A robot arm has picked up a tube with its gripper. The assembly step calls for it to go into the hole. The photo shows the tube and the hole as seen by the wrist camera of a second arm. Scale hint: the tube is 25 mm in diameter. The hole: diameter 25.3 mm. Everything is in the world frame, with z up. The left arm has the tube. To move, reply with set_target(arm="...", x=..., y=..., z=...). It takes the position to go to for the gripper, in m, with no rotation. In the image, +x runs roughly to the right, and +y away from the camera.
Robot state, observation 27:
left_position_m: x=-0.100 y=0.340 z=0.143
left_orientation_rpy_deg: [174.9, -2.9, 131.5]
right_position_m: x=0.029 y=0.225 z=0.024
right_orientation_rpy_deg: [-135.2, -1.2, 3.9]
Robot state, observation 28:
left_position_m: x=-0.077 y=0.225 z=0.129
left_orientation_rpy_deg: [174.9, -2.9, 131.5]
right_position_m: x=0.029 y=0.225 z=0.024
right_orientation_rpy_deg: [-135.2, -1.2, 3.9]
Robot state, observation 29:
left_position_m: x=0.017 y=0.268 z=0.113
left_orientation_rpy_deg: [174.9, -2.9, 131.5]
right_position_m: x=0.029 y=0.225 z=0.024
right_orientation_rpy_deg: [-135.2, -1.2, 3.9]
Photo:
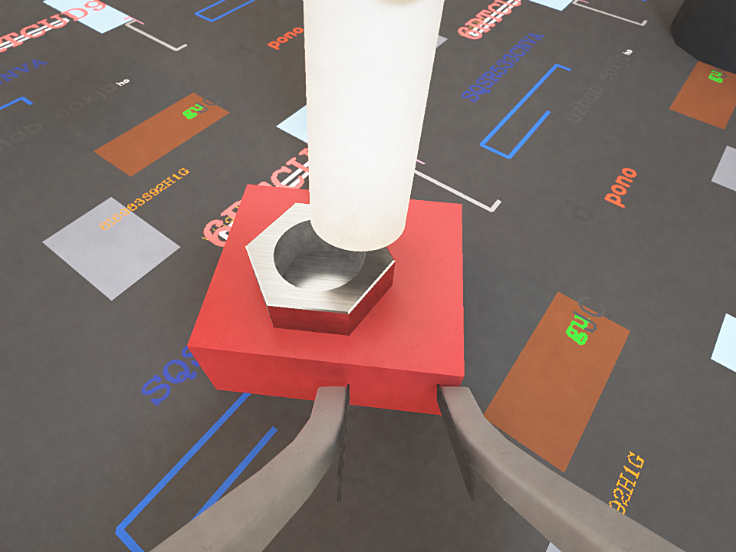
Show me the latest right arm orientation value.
[-135.2, -1.2, 3.9]
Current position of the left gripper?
x=0.017 y=0.268 z=0.113
